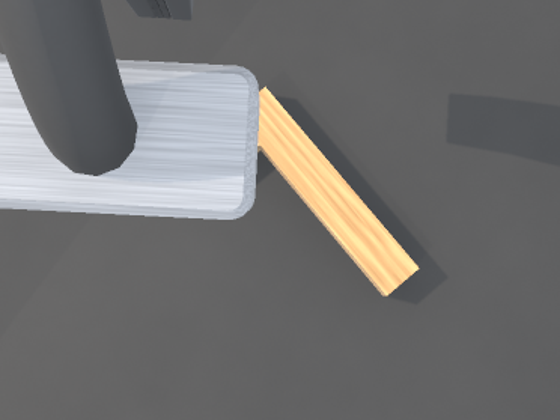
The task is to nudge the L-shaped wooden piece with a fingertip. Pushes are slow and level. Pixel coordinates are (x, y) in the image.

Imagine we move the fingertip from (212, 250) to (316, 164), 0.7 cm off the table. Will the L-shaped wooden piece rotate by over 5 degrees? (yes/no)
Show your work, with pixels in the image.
In the image, it goes mostly right.
The center of mass is at (293, 182).
The push's line passes through the center of mass.
Pushing right, through the center of mass, slides it with almost no turn.
Answer: no
